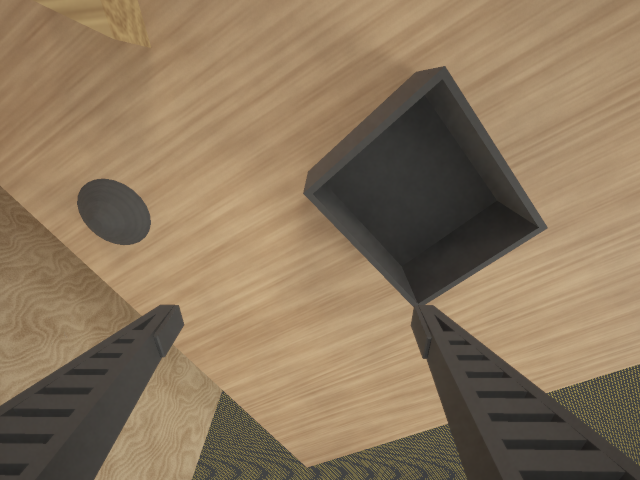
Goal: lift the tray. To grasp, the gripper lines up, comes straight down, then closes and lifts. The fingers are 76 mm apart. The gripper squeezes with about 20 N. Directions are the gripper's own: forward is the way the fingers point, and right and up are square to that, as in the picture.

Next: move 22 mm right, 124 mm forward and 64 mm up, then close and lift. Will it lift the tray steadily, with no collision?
No

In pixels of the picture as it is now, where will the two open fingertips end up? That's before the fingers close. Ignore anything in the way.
(282, 95) and (408, 93)

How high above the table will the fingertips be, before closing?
21 mm

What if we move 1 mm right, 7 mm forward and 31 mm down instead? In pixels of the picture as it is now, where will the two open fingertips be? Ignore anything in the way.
(208, 363) and (399, 365)

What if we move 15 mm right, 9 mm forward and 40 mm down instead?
(247, 375) and (429, 376)

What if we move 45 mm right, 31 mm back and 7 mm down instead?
(313, 422) and (626, 425)

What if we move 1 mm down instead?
(183, 318) and (411, 318)
